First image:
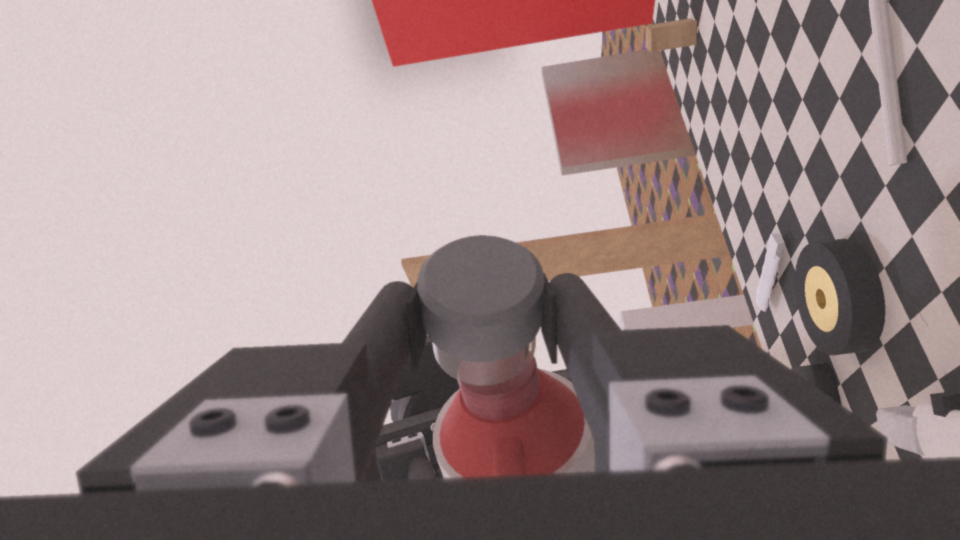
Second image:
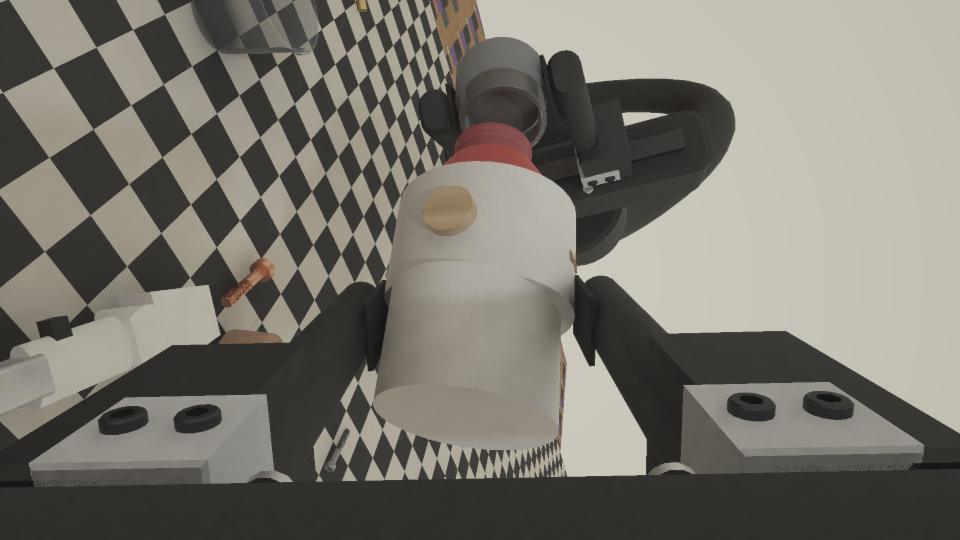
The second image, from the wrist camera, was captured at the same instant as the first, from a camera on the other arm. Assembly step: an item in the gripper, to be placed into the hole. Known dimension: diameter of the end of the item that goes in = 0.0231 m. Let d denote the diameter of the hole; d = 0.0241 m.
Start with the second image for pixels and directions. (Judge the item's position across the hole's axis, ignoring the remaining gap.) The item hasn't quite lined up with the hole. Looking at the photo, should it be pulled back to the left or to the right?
It should be pulled back to the right.
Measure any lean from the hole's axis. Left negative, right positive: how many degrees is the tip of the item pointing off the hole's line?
6°
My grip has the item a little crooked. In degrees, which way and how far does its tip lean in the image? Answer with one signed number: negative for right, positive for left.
-6°
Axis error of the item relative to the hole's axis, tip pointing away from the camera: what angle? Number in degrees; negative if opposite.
-12
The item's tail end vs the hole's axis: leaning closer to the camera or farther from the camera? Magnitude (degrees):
12° farther
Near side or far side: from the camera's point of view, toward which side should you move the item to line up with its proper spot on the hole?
Far side
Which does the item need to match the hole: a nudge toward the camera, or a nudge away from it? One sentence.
It needs a nudge away from the camera.
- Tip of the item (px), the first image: (496, 366)
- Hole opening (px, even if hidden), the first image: (484, 343)
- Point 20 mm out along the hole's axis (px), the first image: (487, 386)
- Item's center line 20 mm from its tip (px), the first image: (508, 413)
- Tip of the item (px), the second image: (493, 147)
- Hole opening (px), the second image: (503, 123)
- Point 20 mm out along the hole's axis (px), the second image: (505, 164)
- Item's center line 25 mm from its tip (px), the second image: (487, 217)
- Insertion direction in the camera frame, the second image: [0.00, -0.77, 0.64]
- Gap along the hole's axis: 12.8 mm
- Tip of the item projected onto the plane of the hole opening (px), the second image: (492, 121)
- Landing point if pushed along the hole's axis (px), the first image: (494, 338)
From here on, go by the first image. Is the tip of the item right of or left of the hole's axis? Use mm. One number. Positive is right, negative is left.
2.8
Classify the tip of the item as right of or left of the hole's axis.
Right
